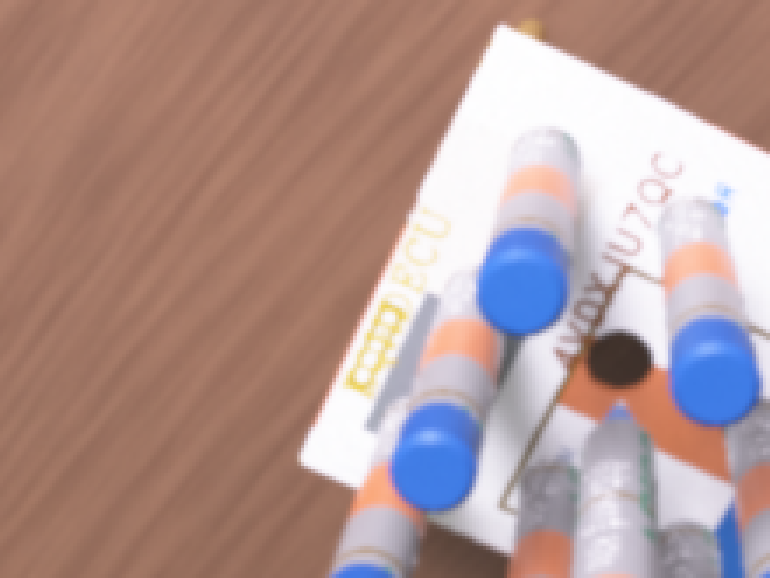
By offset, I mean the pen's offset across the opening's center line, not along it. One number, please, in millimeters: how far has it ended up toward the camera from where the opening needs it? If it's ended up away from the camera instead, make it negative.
-3.7 mm
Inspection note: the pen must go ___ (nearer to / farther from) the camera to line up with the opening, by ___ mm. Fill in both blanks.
Nearer to, 3.7 mm
